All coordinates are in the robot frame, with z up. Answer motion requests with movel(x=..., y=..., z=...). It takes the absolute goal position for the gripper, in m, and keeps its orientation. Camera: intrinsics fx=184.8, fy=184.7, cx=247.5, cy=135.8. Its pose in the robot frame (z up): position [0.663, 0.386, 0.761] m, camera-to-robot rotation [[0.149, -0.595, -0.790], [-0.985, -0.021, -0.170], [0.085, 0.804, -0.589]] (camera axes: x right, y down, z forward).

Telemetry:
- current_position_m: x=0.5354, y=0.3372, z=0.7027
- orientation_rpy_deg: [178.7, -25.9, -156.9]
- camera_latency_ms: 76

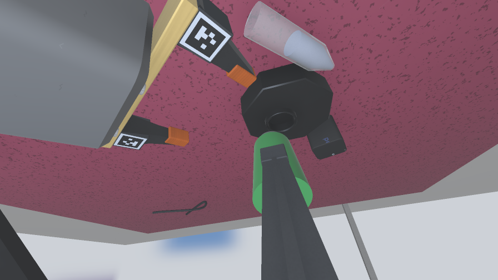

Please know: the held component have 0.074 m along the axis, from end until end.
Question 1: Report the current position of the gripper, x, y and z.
x=0.5354, y=0.3372, z=0.7027
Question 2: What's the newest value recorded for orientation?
[178.7, -25.9, -156.9]
